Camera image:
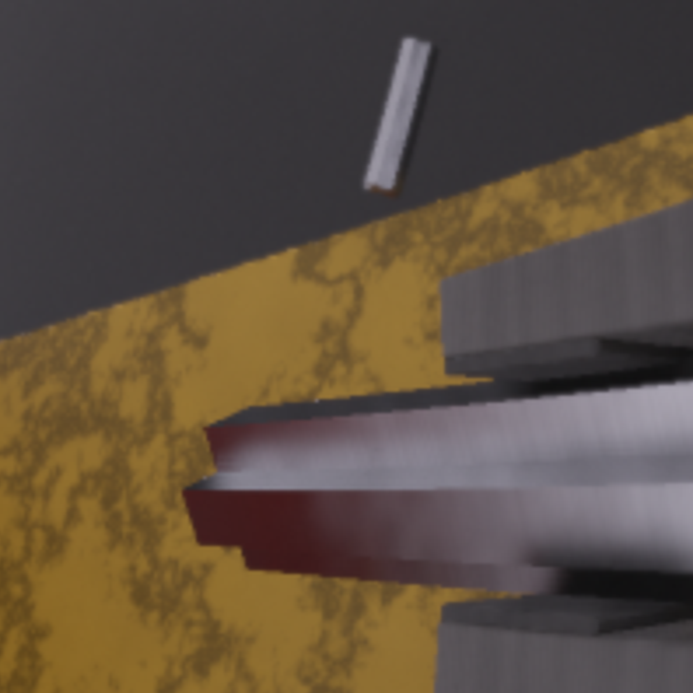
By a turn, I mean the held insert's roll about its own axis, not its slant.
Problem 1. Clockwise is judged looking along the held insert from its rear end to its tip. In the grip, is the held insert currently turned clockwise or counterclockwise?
Counterclockwise

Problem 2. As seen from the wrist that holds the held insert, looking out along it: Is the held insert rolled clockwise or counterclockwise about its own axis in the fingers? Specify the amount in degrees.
Counterclockwise, 22.3 degrees

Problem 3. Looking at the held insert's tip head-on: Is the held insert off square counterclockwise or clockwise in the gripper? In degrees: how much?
Clockwise, 22.3 degrees
